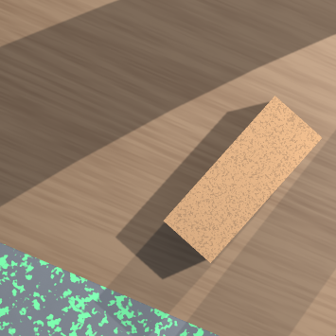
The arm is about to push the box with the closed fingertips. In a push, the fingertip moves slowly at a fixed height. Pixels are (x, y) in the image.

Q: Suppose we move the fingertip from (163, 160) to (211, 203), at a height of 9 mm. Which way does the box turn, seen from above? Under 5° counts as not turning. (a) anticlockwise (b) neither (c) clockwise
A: a
